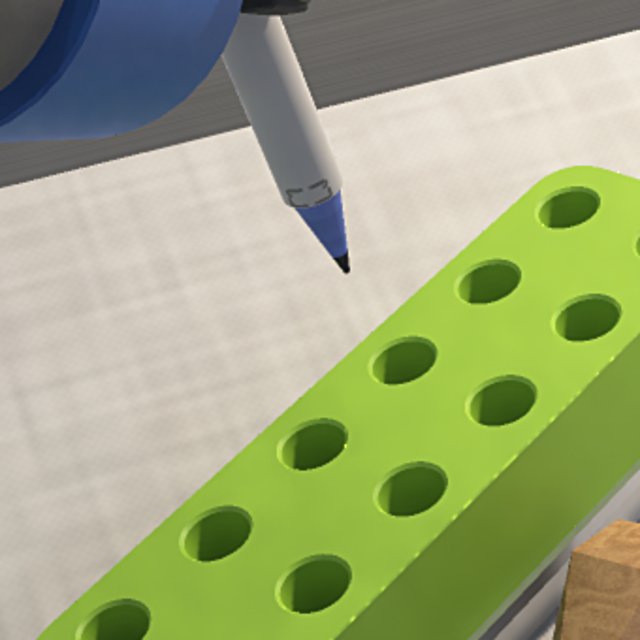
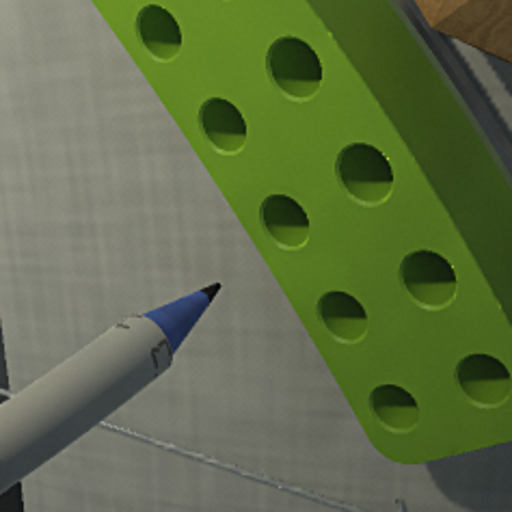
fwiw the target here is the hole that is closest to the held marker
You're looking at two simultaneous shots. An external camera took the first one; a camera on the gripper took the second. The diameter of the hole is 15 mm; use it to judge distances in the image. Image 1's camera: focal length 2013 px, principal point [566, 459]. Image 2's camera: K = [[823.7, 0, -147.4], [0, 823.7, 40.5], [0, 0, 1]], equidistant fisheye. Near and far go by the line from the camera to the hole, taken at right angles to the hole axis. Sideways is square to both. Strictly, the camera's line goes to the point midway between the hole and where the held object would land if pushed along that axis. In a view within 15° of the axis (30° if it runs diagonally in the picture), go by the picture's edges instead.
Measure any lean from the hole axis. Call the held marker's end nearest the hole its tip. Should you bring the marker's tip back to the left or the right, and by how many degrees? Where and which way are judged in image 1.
The left, 2°
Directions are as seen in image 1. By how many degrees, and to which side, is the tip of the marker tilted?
2° to the right
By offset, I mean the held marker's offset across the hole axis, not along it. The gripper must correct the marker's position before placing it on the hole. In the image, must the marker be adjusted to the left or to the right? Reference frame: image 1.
To the left
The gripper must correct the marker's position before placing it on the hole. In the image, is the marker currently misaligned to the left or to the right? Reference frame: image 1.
To the right
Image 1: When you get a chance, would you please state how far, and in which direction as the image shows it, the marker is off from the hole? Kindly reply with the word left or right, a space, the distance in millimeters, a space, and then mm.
right 3.5 mm
